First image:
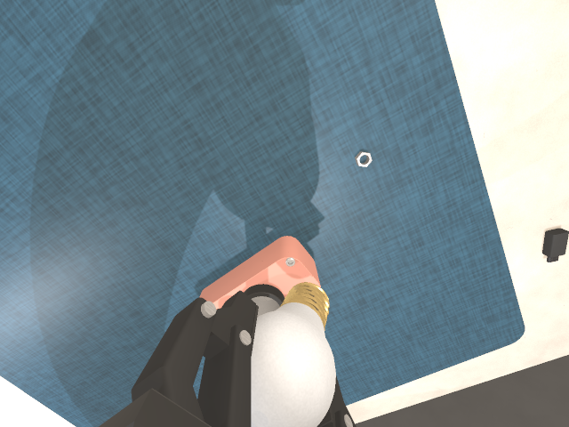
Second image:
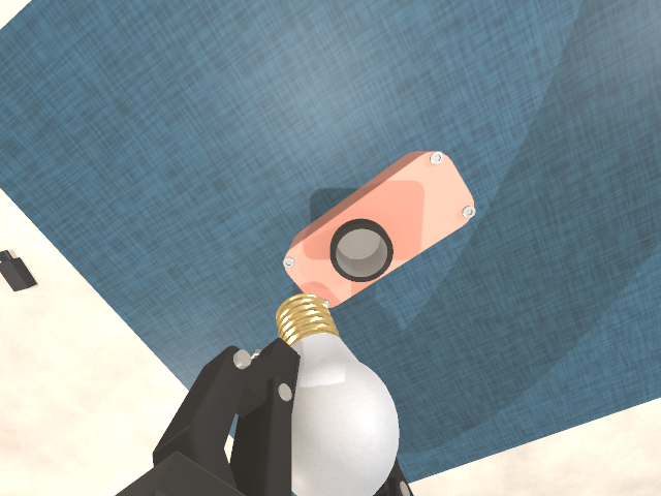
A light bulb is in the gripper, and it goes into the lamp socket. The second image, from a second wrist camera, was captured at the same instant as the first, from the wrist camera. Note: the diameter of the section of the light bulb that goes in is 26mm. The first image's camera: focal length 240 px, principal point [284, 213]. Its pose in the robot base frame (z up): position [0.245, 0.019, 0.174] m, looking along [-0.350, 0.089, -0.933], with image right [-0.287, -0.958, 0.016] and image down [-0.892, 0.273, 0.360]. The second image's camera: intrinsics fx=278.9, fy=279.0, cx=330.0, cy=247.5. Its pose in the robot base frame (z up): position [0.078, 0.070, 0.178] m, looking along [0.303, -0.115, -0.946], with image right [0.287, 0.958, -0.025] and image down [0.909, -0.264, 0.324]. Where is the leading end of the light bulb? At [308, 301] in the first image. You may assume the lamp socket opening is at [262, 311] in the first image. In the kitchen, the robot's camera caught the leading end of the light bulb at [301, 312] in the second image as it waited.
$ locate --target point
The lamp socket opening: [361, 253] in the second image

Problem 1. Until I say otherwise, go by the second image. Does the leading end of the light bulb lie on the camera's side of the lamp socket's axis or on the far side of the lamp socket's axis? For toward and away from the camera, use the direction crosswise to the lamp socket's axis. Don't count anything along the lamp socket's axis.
Far side

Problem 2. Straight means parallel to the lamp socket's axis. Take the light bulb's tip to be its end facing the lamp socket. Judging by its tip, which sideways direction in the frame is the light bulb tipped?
Left

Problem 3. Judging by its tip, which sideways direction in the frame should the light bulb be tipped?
Right

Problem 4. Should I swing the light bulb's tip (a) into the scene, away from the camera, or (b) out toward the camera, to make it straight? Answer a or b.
a
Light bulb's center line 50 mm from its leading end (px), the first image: [283, 362]
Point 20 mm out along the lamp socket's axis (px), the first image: [259, 335]
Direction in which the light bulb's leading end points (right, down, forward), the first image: [0.30, -0.14, 0.94]
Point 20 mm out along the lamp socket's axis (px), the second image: [365, 269]
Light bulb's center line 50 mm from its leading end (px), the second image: [331, 413]
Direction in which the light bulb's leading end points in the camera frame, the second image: [-0.29, -0.50, 0.82]
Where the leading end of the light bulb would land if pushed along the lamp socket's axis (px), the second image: [305, 294]
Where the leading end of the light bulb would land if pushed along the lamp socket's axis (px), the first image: [305, 282]

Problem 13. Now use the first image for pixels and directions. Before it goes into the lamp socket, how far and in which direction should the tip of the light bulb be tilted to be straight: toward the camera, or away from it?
13° toward the camera

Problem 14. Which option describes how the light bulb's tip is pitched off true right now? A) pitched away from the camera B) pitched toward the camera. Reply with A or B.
A
